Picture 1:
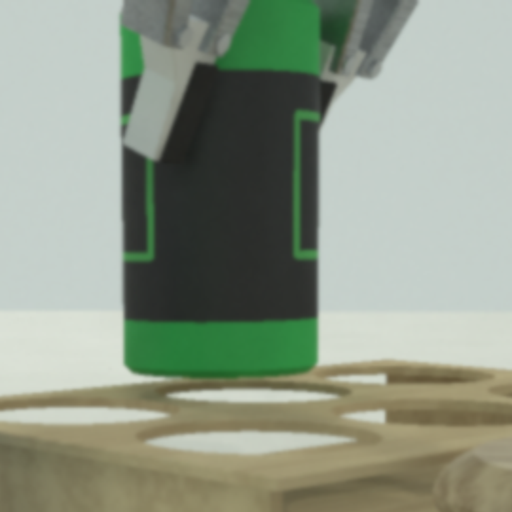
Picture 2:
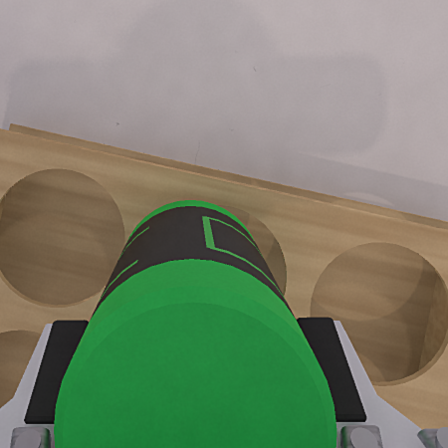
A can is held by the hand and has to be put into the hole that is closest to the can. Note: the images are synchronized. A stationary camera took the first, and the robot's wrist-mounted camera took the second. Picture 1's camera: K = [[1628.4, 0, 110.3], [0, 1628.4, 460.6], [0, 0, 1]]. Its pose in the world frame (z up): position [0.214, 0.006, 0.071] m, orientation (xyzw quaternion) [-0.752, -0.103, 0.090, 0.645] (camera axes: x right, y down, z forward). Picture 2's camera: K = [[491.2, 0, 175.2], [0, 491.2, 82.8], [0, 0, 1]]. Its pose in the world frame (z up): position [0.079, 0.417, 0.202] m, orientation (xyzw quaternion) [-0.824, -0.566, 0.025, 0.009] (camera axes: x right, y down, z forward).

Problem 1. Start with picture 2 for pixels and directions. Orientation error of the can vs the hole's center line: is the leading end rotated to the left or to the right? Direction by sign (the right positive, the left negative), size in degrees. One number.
-1

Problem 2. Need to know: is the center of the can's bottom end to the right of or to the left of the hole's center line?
Left

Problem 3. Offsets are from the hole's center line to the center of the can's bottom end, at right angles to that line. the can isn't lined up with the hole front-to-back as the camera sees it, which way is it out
forward, toward the camera

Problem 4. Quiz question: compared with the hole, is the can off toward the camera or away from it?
Toward it

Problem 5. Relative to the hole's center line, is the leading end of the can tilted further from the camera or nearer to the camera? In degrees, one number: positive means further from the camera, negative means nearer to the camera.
1
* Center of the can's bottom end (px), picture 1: (220, 371)
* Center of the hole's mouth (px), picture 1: (252, 390)
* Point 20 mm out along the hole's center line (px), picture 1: (253, 310)
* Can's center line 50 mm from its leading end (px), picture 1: (219, 164)
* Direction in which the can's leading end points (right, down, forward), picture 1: [0.01, 0.99, 0.14]
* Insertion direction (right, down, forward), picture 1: [0.00, 0.99, 0.15]
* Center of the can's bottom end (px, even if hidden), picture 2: (190, 269)
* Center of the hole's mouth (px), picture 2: (216, 275)
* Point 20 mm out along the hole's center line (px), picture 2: (220, 297)
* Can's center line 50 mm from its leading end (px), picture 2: (192, 335)
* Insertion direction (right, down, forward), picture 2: [0.03, 0.04, 1.00]
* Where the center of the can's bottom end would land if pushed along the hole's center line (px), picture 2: (190, 264)
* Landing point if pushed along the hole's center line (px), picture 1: (220, 392)

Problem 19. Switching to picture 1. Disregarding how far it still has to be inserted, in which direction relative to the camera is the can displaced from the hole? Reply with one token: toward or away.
toward

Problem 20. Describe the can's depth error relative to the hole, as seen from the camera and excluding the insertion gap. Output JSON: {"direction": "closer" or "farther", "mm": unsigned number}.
{"direction": "closer", "mm": 6}
